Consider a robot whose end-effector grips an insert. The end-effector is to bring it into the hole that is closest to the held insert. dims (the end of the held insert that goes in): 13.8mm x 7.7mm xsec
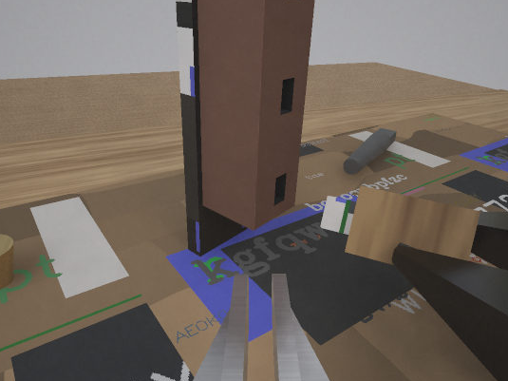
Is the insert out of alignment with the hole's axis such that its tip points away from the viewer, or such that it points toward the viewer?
toward
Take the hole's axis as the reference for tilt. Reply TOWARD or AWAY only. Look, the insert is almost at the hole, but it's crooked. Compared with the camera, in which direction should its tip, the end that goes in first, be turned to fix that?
AWAY
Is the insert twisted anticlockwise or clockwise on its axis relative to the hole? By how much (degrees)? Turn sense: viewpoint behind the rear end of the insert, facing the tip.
27.6 degrees clockwise
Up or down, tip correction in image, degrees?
Up 8.5°
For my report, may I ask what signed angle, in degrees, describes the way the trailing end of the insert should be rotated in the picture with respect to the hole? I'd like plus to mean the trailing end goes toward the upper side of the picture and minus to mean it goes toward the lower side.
-8.5°
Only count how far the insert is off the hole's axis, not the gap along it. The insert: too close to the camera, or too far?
Too far
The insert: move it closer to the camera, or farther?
Closer
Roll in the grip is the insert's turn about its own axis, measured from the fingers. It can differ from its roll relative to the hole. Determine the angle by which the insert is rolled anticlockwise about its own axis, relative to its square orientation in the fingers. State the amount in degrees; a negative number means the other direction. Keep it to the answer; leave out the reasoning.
-27.8
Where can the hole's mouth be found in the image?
(280, 189)
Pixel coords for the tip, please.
(324, 211)
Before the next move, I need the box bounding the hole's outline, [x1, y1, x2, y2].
[274, 172, 286, 205]
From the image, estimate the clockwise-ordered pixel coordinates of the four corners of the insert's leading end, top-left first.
(327, 196), (329, 196), (322, 226), (320, 226)
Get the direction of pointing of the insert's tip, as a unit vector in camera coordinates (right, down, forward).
[-0.93, -0.22, 0.30]
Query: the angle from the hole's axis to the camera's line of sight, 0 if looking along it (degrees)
59.0
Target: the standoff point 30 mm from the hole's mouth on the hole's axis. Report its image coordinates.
(338, 212)
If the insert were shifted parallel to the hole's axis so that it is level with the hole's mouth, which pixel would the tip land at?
(280, 193)
